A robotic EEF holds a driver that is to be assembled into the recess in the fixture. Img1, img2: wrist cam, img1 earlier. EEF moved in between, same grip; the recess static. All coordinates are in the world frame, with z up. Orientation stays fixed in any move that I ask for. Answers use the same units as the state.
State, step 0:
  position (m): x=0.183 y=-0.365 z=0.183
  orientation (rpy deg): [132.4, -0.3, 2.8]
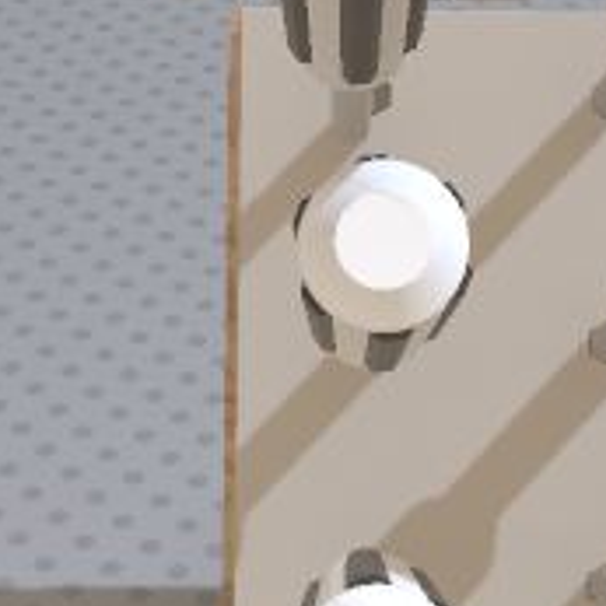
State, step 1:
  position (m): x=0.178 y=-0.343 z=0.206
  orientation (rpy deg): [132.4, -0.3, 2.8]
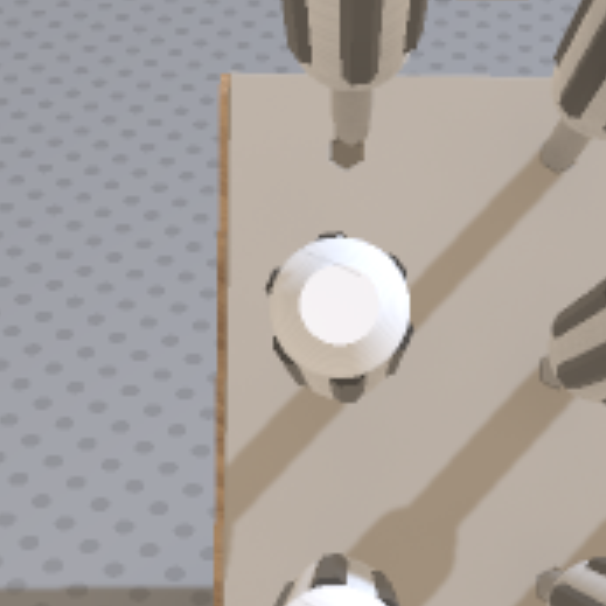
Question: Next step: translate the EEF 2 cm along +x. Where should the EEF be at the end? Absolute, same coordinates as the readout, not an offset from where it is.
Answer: x=0.198 y=-0.343 z=0.206
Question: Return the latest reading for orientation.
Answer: [132.4, -0.3, 2.8]
